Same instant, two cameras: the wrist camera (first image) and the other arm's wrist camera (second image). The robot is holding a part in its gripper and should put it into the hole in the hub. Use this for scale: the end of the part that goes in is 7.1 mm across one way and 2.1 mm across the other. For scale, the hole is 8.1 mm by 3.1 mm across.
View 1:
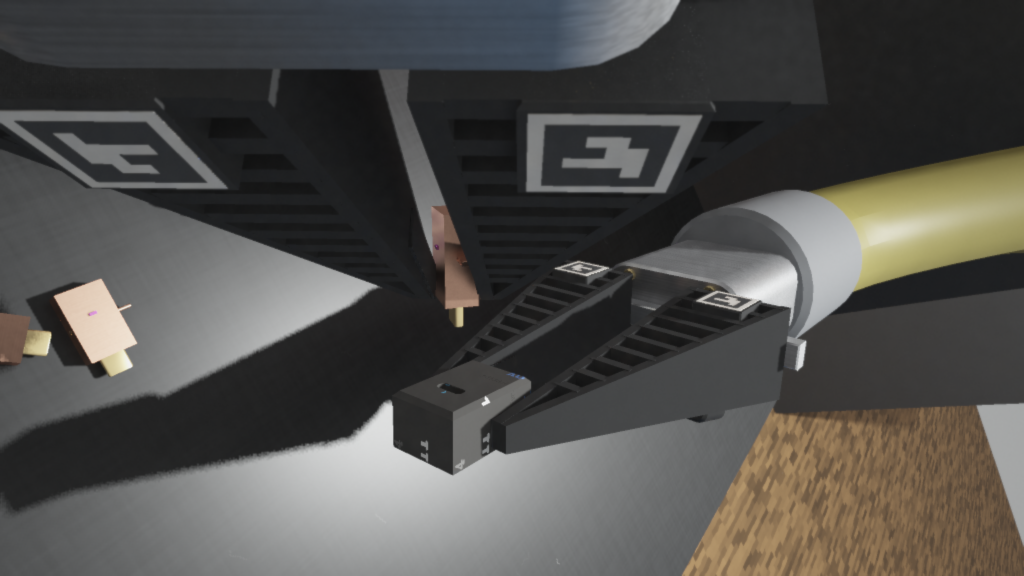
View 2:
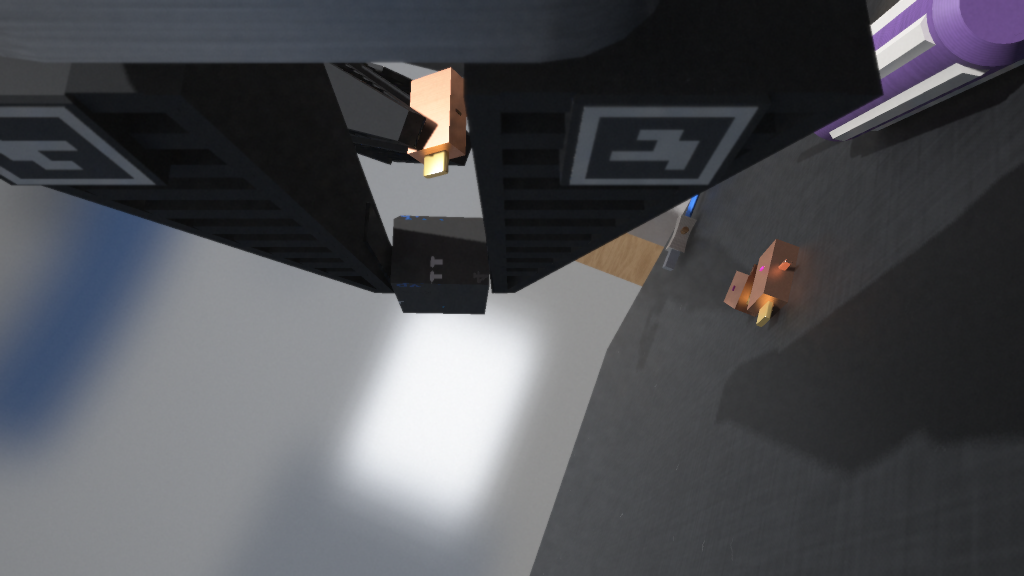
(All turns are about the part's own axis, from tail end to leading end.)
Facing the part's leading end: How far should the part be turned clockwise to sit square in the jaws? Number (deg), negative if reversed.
-20
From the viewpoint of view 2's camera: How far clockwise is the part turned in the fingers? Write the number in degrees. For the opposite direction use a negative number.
+20
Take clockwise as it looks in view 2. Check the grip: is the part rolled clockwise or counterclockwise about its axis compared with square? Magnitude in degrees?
Clockwise, 20 deg
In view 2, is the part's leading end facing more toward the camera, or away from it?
Toward
